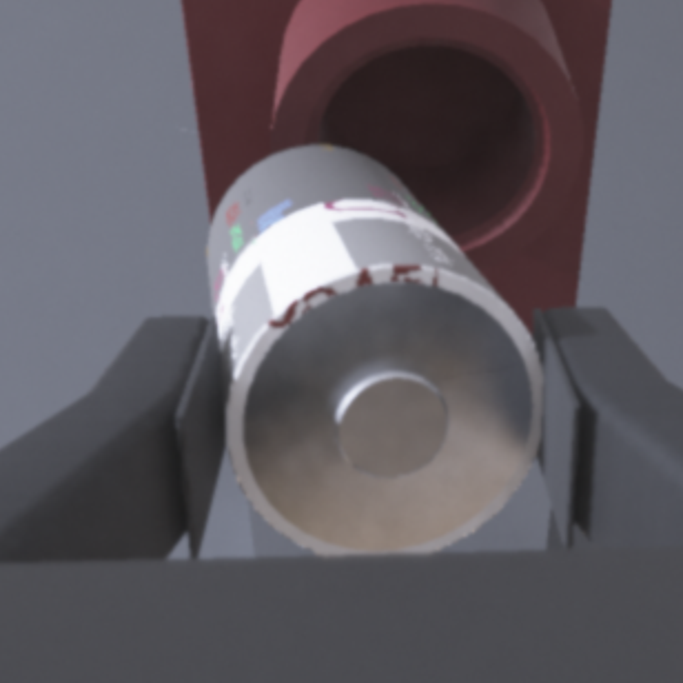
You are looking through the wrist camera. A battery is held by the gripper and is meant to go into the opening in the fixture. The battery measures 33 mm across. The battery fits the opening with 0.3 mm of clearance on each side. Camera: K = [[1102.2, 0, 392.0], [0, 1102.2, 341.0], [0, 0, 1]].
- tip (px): (317, 253)
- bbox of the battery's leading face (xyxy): [207, 145, 423, 354]
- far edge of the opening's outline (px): (425, 246)
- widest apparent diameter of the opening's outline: 220 px
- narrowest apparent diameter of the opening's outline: 194 px
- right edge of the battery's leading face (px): (423, 246)
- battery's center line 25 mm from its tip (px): (340, 306)
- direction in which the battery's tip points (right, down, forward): [-0.18, -0.35, 0.92]
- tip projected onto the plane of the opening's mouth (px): (319, 219)
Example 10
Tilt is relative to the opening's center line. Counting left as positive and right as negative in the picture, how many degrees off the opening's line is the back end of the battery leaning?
-9°
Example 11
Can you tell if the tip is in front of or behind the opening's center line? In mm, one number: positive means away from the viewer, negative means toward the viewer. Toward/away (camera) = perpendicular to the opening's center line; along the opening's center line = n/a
+11.1
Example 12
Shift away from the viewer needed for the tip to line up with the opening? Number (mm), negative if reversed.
-11.1
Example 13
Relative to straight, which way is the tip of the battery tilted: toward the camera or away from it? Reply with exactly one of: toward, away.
away
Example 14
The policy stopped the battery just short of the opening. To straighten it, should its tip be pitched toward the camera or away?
Its tip should be pitched toward the camera.
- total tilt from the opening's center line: 20°
